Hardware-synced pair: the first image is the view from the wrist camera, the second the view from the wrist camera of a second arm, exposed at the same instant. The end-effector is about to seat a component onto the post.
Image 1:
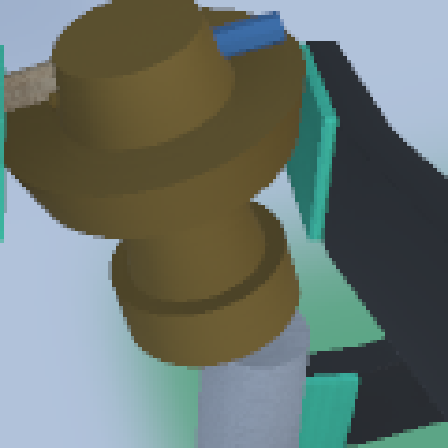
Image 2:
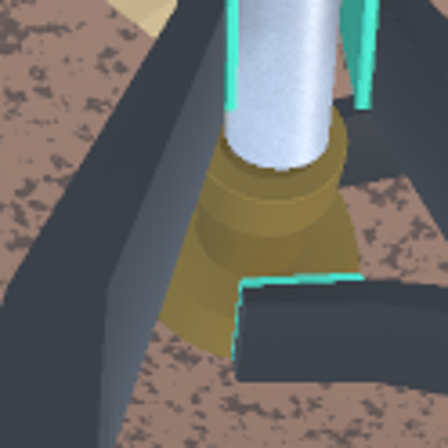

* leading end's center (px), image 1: (212, 304)
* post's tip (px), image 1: (256, 329)
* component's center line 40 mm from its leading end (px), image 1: (142, 84)
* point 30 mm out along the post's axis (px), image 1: (269, 167)
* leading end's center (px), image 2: (269, 134)
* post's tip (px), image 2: (277, 134)
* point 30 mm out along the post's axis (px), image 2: (268, 272)
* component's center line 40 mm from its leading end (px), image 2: (245, 257)
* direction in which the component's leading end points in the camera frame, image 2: [0.05, -0.65, -0.76]
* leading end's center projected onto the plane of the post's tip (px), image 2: (270, 107)
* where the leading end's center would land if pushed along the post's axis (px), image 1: (211, 332)

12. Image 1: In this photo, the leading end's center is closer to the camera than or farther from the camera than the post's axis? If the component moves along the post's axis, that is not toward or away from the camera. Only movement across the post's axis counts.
closer

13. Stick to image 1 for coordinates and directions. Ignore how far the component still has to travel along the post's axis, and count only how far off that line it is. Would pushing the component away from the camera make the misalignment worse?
No

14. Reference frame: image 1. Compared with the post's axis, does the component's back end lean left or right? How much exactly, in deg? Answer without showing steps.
left, 16°

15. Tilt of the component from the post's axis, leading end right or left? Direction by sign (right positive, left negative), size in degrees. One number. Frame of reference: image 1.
+16
